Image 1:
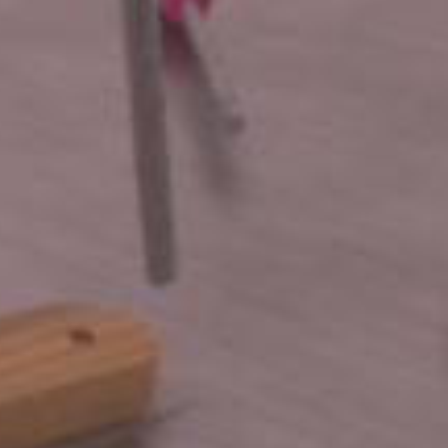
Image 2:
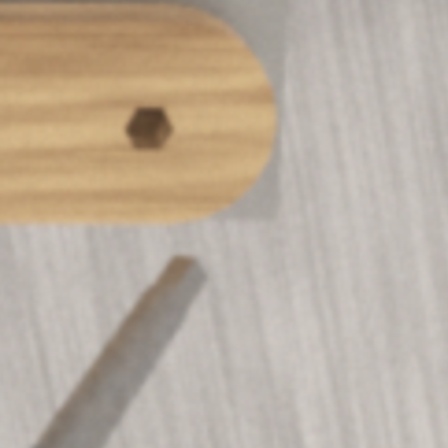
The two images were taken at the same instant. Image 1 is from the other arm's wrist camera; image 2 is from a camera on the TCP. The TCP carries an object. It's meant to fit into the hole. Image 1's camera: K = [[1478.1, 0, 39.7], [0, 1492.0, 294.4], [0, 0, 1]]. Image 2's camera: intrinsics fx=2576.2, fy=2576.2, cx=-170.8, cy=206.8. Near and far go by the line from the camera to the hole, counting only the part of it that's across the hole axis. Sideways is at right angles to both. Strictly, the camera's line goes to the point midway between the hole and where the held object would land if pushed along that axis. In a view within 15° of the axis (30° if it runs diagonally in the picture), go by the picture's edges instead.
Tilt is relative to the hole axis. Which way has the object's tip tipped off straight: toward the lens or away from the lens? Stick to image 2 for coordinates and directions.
Away from the lens, by 9°.

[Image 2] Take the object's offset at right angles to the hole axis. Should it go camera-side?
Yes.

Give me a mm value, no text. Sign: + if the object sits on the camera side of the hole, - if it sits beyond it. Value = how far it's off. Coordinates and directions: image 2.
-10.0

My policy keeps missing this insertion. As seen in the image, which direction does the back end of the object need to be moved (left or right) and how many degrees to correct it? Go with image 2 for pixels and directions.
Right, 16 degrees

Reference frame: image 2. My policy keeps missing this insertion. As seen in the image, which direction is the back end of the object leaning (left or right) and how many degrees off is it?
Left, 16 degrees

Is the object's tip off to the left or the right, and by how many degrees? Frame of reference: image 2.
The right, 16°
